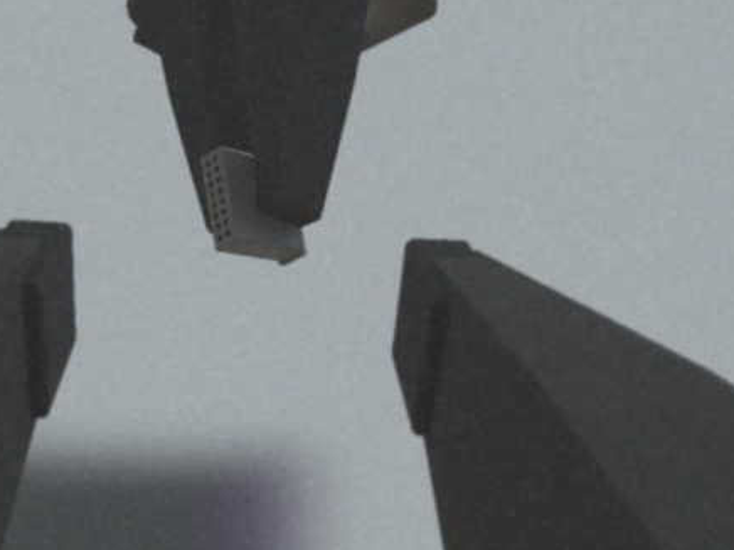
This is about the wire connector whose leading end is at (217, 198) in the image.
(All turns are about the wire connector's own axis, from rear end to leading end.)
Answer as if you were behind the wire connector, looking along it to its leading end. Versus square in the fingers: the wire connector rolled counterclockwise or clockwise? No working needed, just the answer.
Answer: Clockwise
